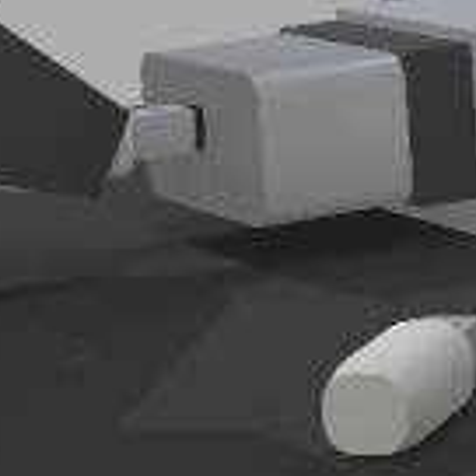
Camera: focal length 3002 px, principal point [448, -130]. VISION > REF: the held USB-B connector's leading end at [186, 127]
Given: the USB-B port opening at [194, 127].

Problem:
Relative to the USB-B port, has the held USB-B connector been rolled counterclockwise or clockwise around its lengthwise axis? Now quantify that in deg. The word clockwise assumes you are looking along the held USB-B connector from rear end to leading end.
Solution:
Can't tell exactly from this view: probably between 23.0° clockwise and 12.0° counterclockwise. A closer look or another angle would help.

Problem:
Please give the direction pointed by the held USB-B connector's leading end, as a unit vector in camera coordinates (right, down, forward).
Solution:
[0.87, -0.10, 0.49]

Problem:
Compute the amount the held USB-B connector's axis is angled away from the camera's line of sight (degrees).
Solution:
66.5°

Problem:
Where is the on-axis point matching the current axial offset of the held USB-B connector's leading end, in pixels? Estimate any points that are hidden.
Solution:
[186, 128]

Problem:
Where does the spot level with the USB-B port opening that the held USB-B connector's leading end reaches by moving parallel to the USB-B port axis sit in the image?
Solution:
[194, 126]
